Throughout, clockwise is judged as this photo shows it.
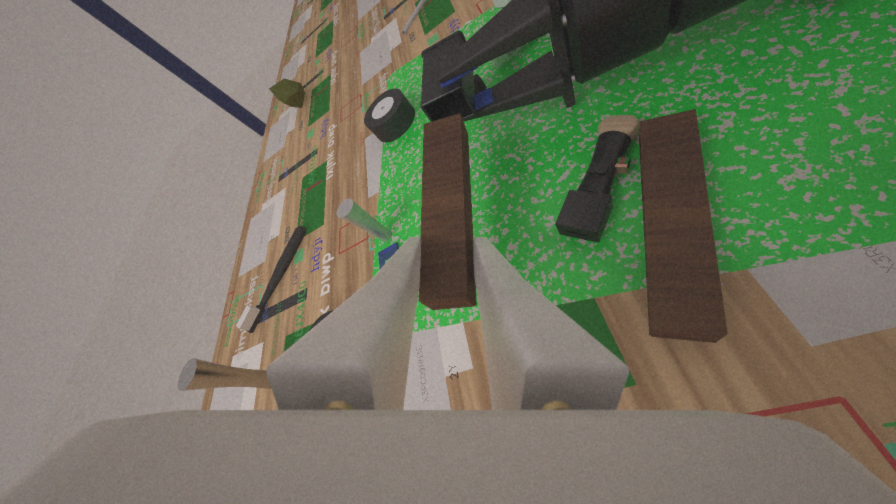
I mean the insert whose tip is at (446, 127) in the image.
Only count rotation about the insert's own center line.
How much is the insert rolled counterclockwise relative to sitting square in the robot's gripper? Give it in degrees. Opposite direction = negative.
19
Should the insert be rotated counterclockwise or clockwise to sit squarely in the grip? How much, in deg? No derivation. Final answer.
clockwise, 19 degrees
